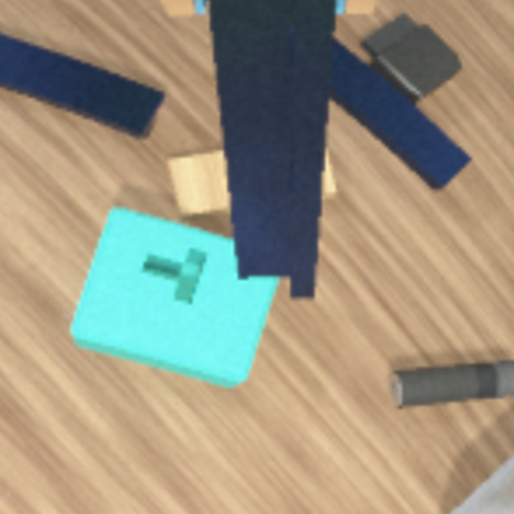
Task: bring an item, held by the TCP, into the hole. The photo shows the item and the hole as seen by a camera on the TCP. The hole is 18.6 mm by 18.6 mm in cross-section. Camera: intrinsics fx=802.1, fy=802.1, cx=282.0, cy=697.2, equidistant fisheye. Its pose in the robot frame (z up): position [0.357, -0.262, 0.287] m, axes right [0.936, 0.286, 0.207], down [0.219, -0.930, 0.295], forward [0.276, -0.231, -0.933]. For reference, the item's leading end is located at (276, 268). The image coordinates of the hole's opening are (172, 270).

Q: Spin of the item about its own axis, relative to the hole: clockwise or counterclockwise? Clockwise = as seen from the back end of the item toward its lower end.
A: Counterclockwise
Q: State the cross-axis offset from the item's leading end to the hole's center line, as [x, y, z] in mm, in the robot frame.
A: [-23.2, 8.5, 0.0]
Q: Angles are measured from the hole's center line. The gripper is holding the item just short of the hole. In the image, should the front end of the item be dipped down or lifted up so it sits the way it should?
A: up
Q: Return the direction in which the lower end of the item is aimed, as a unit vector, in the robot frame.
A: [0.28, -0.24, -0.93]
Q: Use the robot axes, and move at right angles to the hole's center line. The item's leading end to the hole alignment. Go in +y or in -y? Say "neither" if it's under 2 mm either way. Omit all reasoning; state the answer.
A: +y
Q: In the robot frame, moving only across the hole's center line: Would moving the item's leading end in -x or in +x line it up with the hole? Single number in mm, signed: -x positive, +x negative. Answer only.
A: +23.2
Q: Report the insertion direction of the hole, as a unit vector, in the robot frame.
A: [0.00, 0.00, -1.00]
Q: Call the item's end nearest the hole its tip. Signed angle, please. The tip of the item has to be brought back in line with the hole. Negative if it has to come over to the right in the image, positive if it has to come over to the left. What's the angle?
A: 11°
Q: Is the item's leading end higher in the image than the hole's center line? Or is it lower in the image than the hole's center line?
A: Lower
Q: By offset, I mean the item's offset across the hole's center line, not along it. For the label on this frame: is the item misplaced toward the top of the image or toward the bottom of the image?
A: Bottom
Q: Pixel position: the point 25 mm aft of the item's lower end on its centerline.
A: (274, 211)
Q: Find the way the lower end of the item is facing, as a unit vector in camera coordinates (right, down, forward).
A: [0.00, 0.01, 1.00]
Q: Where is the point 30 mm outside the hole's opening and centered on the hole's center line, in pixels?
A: (180, 247)
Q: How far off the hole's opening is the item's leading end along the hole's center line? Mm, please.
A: Unclear when looking along the axis: about 51 to 78 mm. A side view would settle it.
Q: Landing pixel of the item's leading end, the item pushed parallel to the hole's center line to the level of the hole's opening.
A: (233, 314)
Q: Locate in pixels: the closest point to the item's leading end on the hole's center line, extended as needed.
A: (194, 208)
